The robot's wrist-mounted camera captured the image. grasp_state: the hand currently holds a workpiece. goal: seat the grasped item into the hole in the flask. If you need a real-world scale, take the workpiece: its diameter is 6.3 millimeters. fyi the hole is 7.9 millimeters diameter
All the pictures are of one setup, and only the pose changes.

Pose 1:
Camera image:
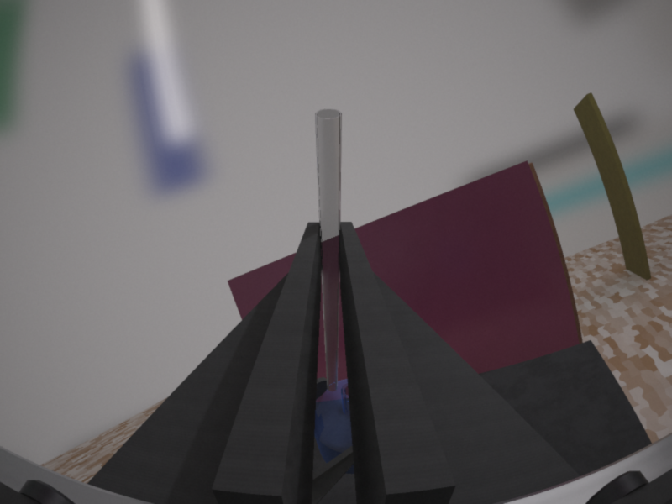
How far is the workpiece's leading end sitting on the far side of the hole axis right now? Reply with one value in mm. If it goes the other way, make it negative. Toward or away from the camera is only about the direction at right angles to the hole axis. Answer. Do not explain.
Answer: -2.5
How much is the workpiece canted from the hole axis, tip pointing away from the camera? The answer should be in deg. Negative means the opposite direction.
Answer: 6
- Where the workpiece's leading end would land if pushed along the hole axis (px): [333, 395]

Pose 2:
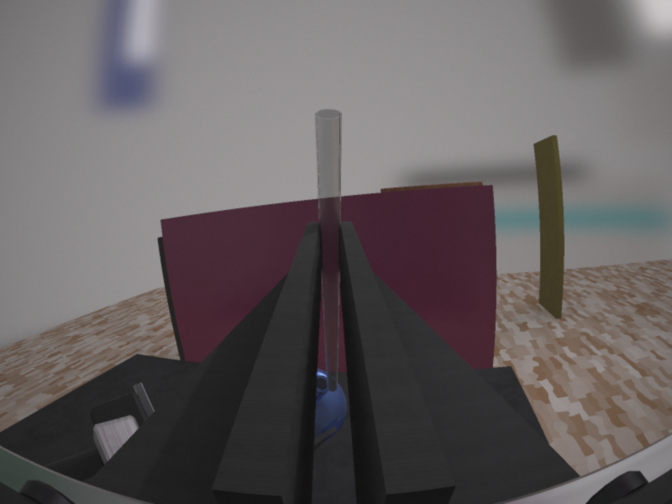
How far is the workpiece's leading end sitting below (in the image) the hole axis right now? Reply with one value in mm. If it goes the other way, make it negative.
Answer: 3.9
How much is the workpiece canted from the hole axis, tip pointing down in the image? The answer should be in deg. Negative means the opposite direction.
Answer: 0
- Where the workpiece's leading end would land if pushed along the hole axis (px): [329, 390]
